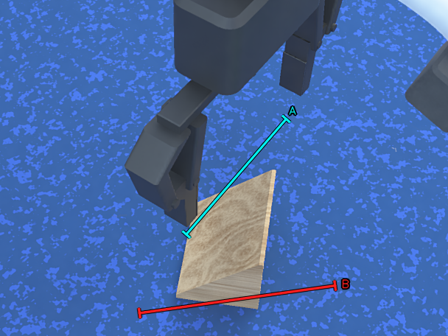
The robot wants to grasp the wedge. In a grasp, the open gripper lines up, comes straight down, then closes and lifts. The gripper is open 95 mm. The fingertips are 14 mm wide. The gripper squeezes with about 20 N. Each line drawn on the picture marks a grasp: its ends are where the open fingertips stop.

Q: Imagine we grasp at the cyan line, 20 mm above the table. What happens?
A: A finger catches its edge, and pushes it aside.
